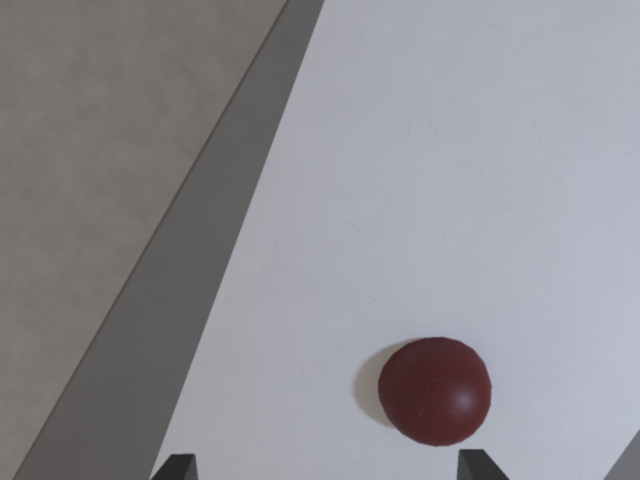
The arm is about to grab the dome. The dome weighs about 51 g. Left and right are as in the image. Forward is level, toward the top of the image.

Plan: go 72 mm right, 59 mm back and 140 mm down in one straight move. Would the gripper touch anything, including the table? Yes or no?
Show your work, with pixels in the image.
Path of the gripper's tip: [327, 467] to [449, 364]
Height above the table: 158 mm to 17 mm
Nothing is in the way.
Answer: No
